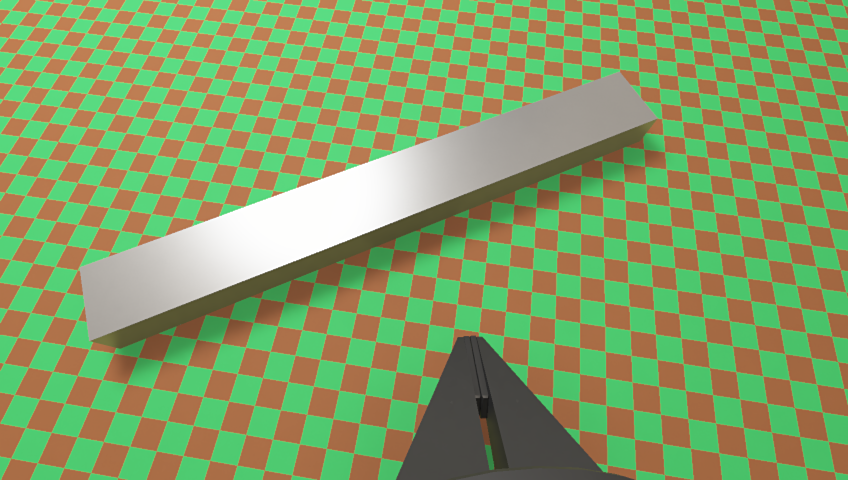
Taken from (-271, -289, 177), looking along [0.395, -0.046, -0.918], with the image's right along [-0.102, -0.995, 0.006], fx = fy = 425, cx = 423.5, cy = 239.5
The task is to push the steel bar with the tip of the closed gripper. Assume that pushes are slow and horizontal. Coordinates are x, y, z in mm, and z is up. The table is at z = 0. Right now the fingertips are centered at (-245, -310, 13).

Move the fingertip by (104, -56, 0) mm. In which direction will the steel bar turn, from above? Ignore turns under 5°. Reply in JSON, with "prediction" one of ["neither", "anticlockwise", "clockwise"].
{"prediction": "anticlockwise"}

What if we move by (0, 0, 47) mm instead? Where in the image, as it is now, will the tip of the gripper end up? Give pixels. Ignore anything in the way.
(486, 317)

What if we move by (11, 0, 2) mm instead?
(465, 316)

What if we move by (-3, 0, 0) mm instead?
(470, 354)

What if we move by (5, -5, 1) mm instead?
(480, 330)

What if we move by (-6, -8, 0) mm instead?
(492, 359)

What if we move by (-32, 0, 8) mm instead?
(484, 439)

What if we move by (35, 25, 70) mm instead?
(383, 170)
